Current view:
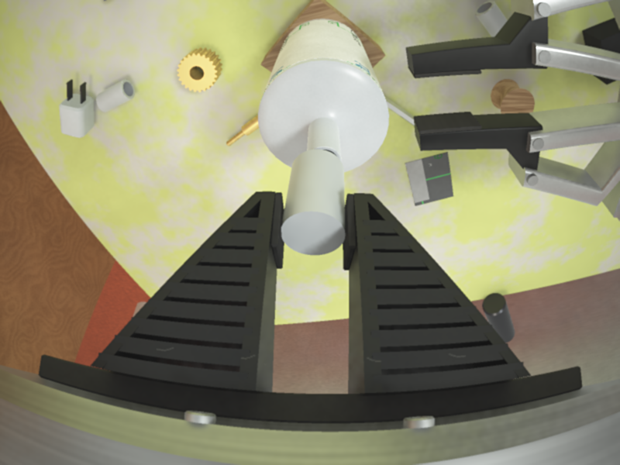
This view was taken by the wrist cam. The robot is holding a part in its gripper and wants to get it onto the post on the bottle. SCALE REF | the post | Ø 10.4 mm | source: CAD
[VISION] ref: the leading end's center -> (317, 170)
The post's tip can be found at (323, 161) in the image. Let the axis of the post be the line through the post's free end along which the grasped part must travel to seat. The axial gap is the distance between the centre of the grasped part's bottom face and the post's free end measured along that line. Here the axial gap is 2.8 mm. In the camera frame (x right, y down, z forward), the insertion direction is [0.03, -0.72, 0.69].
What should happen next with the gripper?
Shift the part 1.8 mm right and 1.3 mm towards the camera. Then guide it straight on.

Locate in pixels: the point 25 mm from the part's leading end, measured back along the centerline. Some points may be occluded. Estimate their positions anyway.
(312, 233)

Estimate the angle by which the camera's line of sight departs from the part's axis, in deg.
36.4°

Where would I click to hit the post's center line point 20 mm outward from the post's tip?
(324, 206)

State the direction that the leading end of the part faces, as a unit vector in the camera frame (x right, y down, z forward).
[0.06, -0.73, 0.68]

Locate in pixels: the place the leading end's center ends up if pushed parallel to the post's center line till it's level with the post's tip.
(317, 165)
